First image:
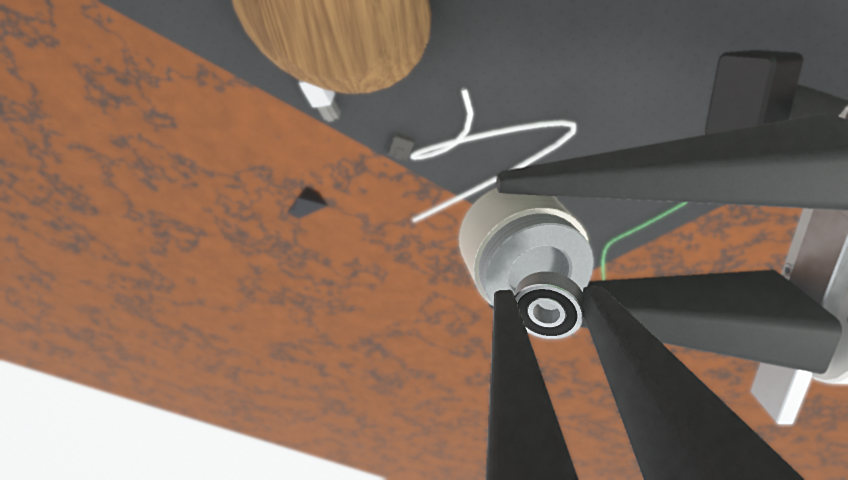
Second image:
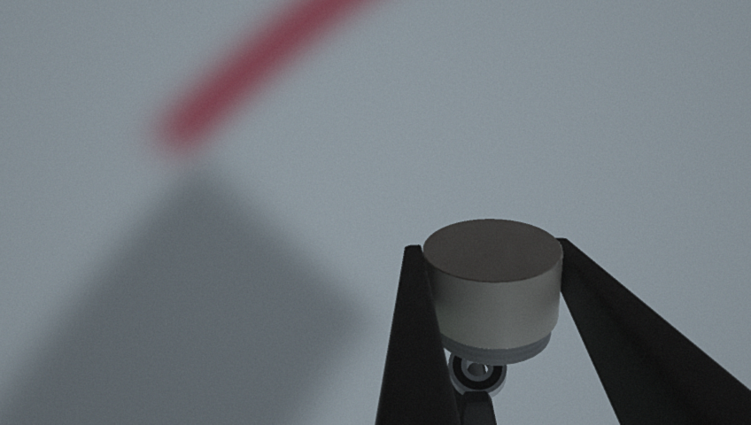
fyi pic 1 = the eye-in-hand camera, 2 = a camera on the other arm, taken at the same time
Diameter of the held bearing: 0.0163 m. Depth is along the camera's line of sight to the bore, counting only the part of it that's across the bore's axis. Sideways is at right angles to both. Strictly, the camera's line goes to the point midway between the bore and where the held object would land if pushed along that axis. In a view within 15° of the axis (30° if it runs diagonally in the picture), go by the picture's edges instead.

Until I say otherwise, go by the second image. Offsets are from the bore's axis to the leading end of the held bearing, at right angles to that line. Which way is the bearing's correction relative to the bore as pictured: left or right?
Right
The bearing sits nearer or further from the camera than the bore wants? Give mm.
Further, 3 mm.
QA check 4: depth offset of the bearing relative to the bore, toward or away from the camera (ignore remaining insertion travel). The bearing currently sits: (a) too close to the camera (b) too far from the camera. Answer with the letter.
b
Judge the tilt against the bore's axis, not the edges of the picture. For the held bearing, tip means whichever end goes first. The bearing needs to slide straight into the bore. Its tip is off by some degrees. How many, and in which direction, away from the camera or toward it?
28 degrees, toward the camera.
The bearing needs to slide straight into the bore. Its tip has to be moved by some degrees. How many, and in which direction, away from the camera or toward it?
28 degrees, away from the camera.
